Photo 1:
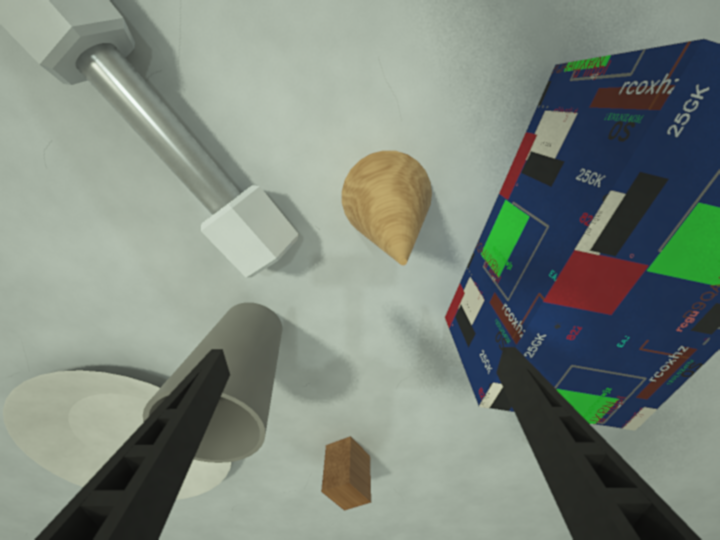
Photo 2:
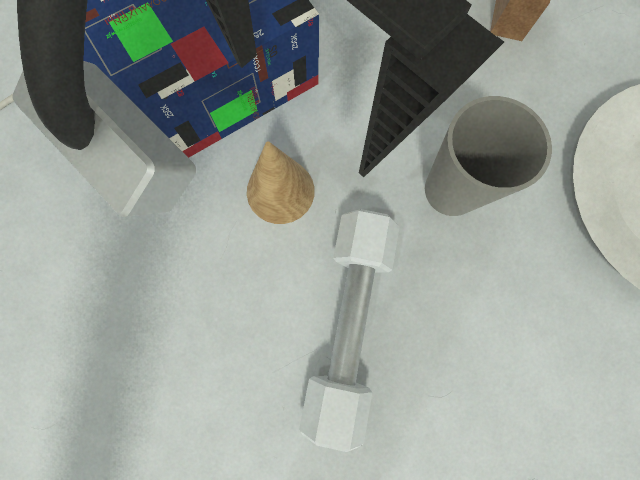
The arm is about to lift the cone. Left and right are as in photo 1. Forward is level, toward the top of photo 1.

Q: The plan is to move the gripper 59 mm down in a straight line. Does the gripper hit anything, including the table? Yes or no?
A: No
